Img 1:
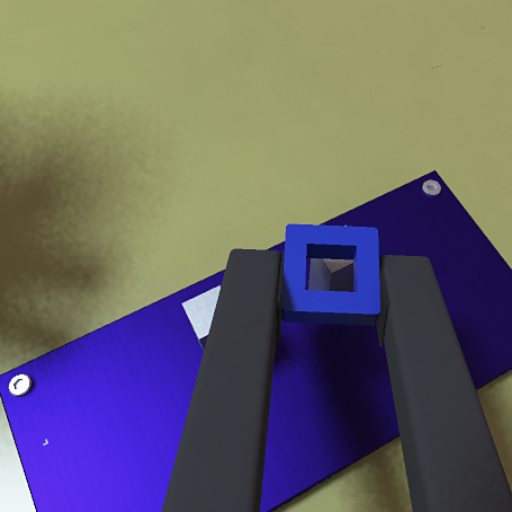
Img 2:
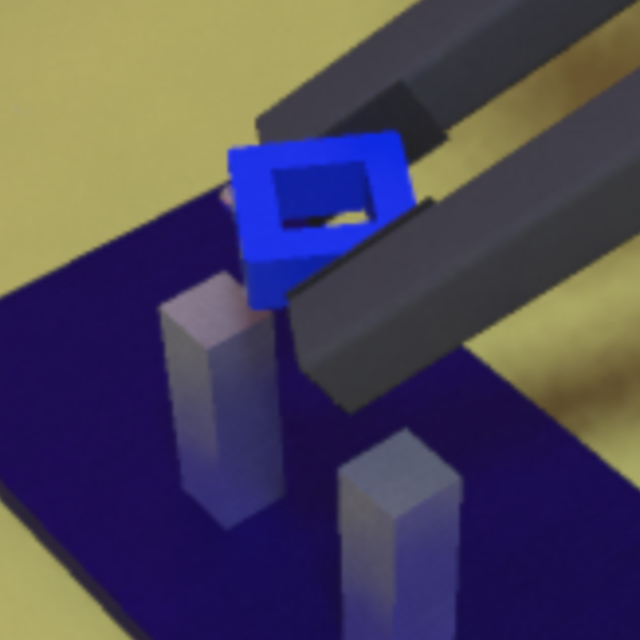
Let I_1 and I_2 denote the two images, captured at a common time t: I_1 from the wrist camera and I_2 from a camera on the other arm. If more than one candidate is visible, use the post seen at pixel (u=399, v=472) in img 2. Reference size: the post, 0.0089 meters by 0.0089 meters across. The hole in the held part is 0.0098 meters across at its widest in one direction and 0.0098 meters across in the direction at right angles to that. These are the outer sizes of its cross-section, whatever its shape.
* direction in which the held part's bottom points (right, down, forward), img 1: [-0.03, 0.46, 0.89]
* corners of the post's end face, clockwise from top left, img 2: [338, 468], [405, 428], [461, 477], [393, 518]
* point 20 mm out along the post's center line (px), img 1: [196, 272]
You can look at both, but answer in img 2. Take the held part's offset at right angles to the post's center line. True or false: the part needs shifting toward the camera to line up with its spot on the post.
True
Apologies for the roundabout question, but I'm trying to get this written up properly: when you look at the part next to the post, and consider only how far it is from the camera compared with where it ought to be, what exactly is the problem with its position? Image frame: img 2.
It's too far from the camera
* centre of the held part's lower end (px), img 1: [329, 280]
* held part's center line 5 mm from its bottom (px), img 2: [324, 206]
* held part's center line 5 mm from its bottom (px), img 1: [331, 270]
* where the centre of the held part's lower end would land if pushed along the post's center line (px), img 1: [326, 298]
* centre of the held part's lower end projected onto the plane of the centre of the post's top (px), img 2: [328, 313]
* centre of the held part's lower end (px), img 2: [325, 245]
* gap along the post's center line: 9.3 mm
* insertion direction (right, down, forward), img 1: [-0.03, 0.46, 0.89]
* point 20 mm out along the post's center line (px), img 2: [400, 322]
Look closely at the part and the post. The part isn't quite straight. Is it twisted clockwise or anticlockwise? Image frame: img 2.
clockwise
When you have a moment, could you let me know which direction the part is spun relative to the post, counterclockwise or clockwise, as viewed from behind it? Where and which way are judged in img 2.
Clockwise
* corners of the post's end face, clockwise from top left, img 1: [181, 303], [220, 285], [237, 319], [198, 339]
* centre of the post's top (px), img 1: [209, 311]
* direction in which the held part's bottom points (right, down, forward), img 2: [0.01, 0.57, 0.82]
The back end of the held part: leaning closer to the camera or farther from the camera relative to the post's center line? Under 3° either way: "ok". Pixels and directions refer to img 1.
ok
